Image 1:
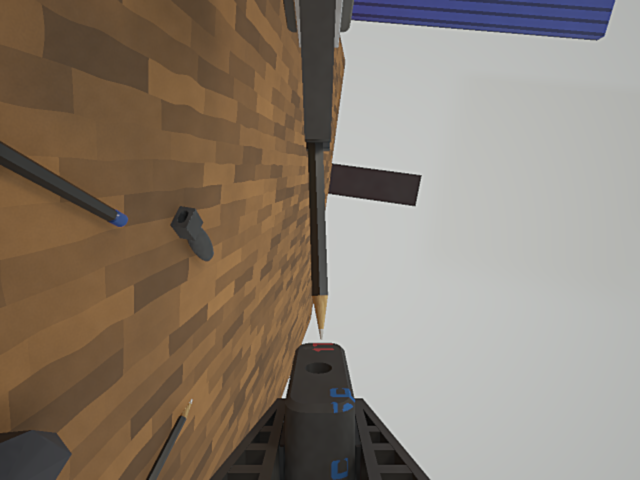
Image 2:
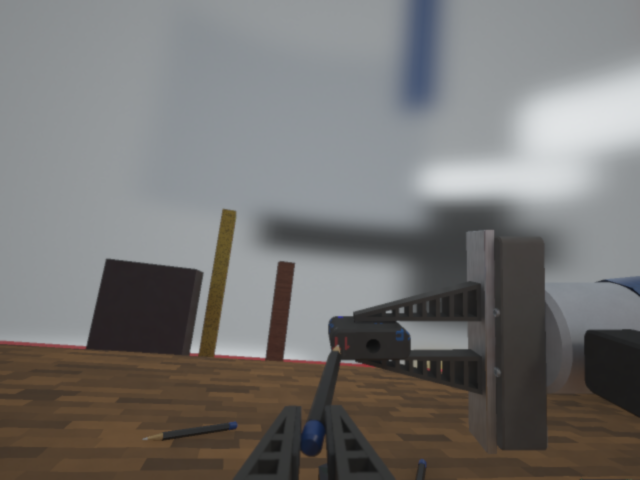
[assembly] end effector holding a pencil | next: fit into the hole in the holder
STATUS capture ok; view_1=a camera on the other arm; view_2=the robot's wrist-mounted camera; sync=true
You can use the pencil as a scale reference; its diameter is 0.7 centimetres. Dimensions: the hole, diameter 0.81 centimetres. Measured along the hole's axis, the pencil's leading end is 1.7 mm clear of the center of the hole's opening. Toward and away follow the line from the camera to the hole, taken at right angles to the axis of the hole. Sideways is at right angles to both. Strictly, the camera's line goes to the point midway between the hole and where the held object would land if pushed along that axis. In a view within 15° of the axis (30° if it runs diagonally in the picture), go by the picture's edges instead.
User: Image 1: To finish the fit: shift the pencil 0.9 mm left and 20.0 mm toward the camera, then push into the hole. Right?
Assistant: Not yet. Tilt the pencil's rear end 9.8° toward the camera, pivoting on its leading end. Then make that move, and guide it straight in.
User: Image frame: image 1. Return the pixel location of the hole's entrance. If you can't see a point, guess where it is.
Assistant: (318, 367)
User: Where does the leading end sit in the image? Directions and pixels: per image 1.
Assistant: (321, 339)
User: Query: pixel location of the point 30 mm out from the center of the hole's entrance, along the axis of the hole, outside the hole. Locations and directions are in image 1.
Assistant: (318, 267)
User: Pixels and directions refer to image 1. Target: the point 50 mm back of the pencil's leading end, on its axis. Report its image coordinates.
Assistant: (317, 205)
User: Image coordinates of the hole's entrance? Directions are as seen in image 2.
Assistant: (373, 346)
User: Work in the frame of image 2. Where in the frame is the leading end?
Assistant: (337, 345)
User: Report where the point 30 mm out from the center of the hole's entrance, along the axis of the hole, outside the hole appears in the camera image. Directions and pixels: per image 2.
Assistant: (385, 366)
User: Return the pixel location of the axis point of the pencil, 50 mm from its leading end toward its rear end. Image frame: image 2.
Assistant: (326, 388)
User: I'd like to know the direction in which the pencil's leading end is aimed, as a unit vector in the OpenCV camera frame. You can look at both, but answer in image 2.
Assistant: [0.15, -0.01, 0.99]
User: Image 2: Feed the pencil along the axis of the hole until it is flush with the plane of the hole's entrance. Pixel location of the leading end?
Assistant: (337, 344)
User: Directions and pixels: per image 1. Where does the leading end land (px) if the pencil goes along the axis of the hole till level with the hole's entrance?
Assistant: (321, 344)
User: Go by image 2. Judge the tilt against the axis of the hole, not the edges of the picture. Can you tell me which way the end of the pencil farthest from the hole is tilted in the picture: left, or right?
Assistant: Left
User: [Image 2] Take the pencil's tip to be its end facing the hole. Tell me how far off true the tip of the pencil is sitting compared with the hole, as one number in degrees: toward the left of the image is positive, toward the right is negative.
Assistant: -9.8°
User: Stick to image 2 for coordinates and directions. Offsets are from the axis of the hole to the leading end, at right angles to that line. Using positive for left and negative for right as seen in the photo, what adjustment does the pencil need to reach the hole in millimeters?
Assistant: -18.0 mm
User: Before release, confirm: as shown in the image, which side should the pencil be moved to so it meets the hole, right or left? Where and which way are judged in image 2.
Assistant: Right
